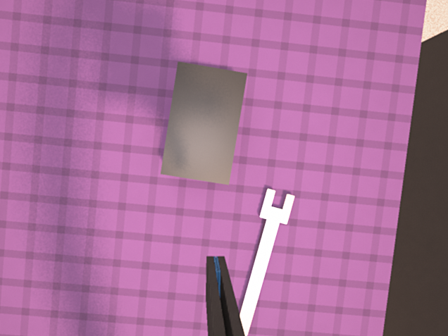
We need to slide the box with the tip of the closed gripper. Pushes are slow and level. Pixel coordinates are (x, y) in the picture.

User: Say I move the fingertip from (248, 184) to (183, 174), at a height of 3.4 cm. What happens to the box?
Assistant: It slides, and turns clockwise by about 35° (seen from above).
